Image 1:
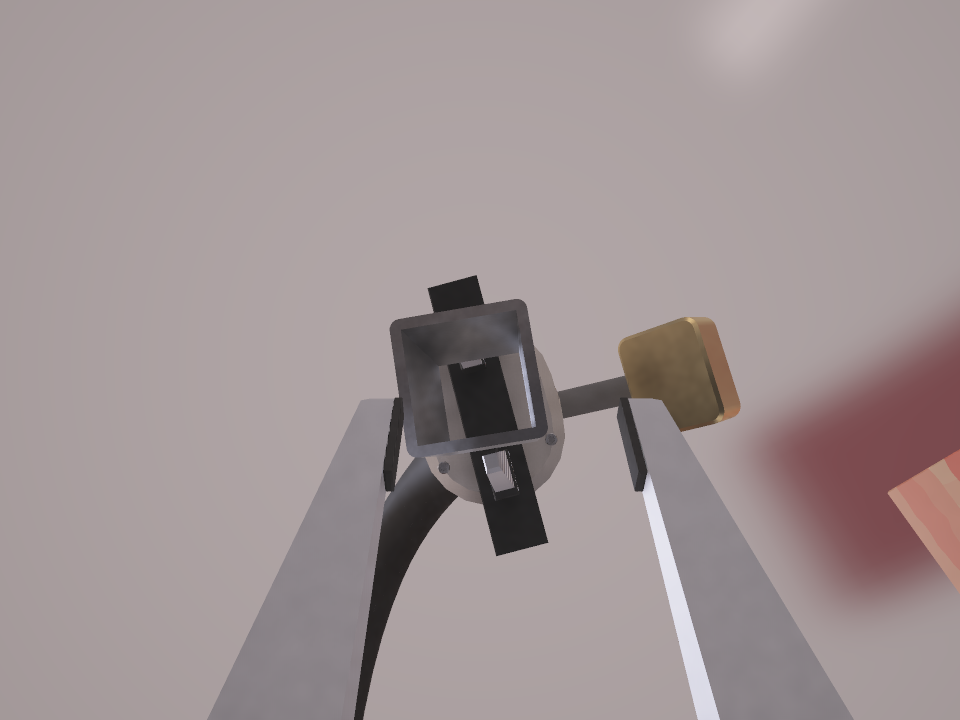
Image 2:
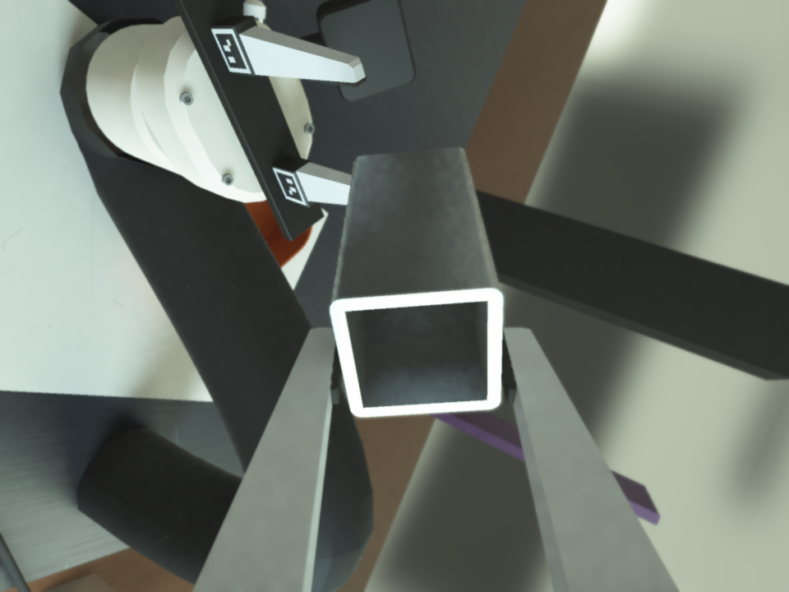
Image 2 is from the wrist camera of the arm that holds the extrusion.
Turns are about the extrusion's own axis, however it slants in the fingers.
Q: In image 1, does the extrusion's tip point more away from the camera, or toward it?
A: toward
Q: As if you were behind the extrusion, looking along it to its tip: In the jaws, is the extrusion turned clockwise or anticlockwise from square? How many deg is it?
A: 6° anticlockwise
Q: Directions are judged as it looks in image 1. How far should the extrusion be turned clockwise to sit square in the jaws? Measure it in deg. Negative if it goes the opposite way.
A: -6
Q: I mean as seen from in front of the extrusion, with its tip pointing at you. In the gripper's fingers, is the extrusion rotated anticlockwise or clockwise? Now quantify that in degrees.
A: 6° clockwise
